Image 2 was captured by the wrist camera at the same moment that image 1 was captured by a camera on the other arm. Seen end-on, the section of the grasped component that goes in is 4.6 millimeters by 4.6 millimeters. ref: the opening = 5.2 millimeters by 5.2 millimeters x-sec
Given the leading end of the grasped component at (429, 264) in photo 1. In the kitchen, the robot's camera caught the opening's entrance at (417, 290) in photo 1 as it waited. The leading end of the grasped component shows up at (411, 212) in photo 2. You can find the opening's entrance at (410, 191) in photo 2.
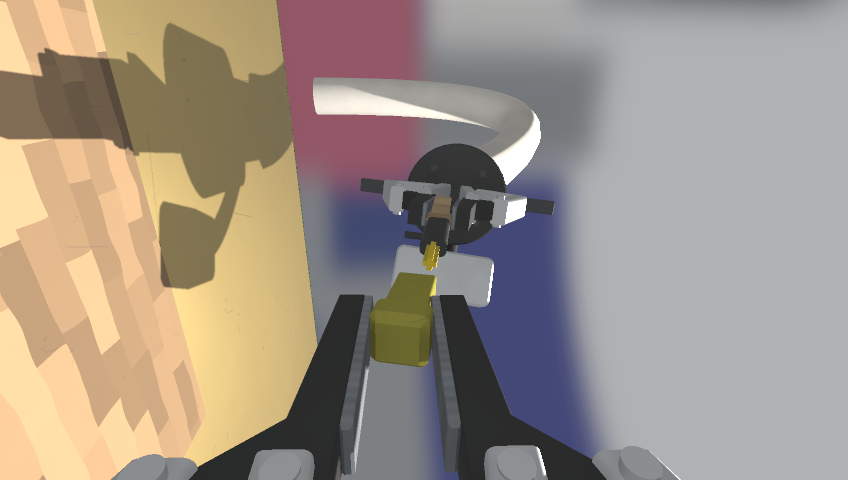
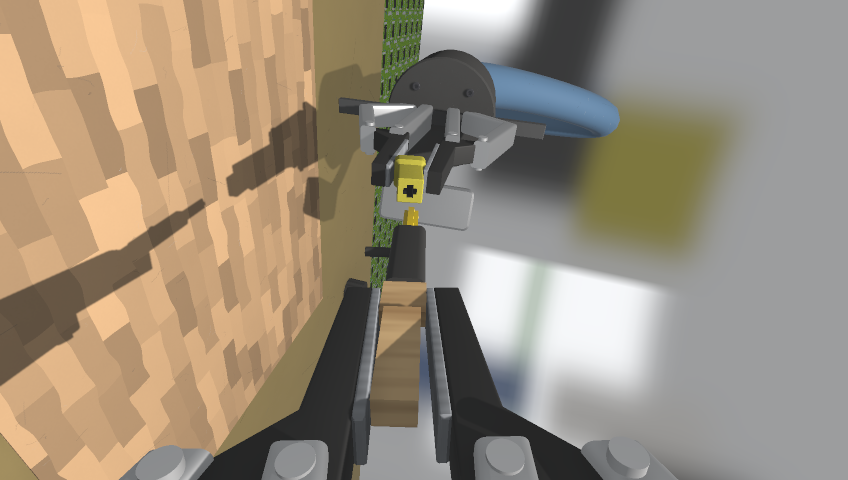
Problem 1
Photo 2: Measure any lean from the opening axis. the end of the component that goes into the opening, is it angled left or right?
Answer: right

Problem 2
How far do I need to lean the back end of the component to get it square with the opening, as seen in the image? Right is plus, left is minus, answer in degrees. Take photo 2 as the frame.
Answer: 3°

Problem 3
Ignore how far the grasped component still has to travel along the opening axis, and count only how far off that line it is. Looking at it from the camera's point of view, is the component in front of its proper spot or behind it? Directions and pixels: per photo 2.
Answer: front

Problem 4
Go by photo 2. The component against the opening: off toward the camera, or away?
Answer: toward the camera
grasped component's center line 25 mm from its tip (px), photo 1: (435, 237)
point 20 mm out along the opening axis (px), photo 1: (428, 260)
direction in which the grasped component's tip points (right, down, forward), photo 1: [-0.10, 0.35, -0.93]
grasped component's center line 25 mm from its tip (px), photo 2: (407, 254)
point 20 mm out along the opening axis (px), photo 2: (410, 215)
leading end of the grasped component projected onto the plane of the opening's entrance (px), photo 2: (410, 185)
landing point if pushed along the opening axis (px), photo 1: (417, 298)
